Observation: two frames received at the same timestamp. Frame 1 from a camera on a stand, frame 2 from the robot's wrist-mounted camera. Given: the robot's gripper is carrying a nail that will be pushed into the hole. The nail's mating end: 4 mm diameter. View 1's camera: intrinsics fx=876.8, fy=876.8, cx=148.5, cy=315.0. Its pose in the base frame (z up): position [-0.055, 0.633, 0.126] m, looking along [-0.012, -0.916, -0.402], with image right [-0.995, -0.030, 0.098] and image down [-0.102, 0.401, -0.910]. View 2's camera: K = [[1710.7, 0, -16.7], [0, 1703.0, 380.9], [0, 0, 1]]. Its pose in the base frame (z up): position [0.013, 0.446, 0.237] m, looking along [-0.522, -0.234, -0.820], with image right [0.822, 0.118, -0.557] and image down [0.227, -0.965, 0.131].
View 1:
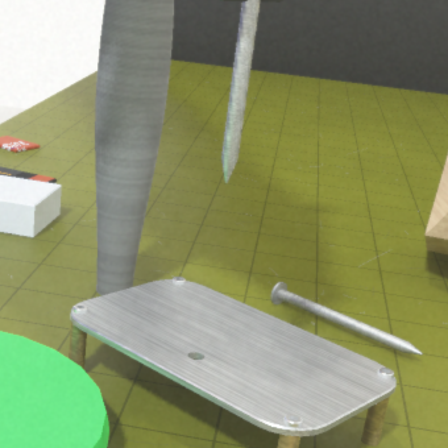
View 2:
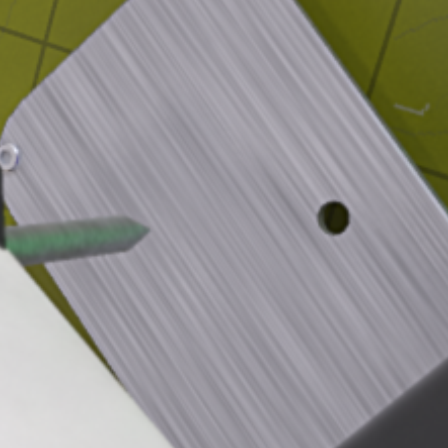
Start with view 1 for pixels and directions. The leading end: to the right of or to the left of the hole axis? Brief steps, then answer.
Leading end at (226, 182), hole at (196, 356)
Gap along the axis ≈ 49.0 mm
Pushed straight in, it lands at (202, 358)
Its miss has a component of 6.3 px right
Scale that way ≈ 3.69 px/mm
Offset = 6.3 / 3.69 = 1.7 mm
Answer: right
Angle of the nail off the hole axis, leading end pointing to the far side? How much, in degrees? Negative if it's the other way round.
0
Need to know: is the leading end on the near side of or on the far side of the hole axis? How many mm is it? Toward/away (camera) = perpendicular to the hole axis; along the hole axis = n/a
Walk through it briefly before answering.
View 1: leading end at (226, 182), hole at (196, 356)
View 2: leading end at (148, 230), hole at (333, 218)
Let g be the gap along the axis, d the offset away from view 1's camera, and s the offset to the right in view 1
s ≈ 1.7 mm
In view 1 it looks 43.7 mm out along the axis: 0.9 g + 0.44 d = 43.7
In view 2 it looks -1.4 mm across the axis (down is positive): 0.93 d - 0.38 s = -1.4
Solving: g = 49.0 mm, d = -0.8 mm
Answer: near side, 0.8 mm
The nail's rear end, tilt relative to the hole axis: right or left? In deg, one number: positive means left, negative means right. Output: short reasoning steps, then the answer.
Leading end at (226, 182)
30 mm back along its center line: (243, 58)
If it were straight, that would be at (243, 58)
The difference has a component of 0.0 px right
At about 4.27 px/mm, that's 0.0 / 4.27 = 0.0 mm
Its rear end leans asin(0.0 / 30) = 0° that way
Answer: 0
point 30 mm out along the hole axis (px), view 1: (210, 252)
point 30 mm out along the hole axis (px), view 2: (235, 231)
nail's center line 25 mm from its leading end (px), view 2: (26, 245)
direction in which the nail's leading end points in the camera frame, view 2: [0.56, -0.13, 0.82]
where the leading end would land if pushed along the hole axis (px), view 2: (323, 208)
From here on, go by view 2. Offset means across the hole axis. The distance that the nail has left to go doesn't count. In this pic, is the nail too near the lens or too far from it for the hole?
Too far
